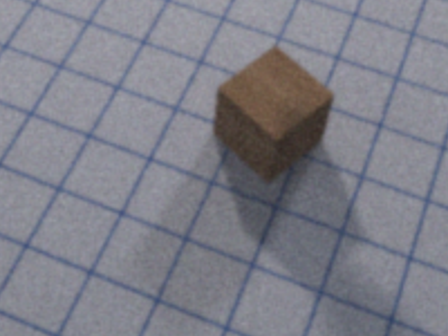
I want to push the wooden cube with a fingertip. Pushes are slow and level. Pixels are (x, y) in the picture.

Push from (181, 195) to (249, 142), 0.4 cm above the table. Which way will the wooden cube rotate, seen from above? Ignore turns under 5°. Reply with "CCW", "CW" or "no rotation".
no rotation
